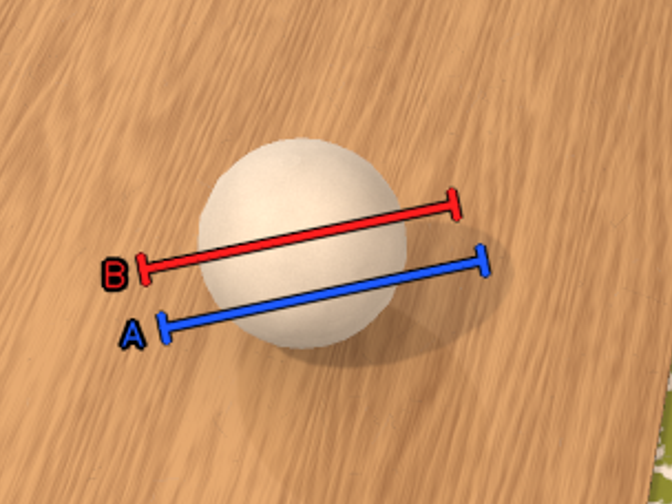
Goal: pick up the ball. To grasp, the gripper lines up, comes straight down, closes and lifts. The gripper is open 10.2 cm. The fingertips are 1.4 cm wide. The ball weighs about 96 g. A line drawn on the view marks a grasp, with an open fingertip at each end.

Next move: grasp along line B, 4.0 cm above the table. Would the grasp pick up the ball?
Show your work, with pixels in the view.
Open fingertips: (143, 269) and (454, 204)
Way in: clear.
The fingers overlap it by 2.8 cm from their tips.
Width at the pads: 6.5 cm
Once gripped, the pads press on it about 10° from head-on.
Weight: about 96 g
Center of mass: (302, 243), 0.4 cm horizontally from the middle of where it's gripped
The pads can hold that.
Answer: Yes
